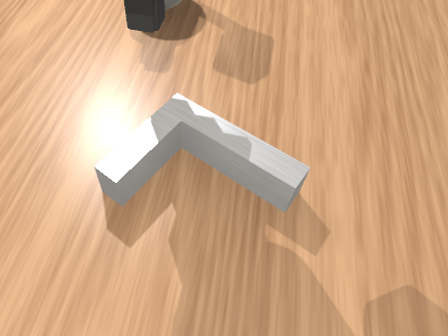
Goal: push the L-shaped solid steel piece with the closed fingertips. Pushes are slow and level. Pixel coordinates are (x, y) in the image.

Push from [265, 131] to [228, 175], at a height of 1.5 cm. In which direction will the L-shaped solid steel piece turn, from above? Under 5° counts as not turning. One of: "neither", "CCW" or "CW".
CW
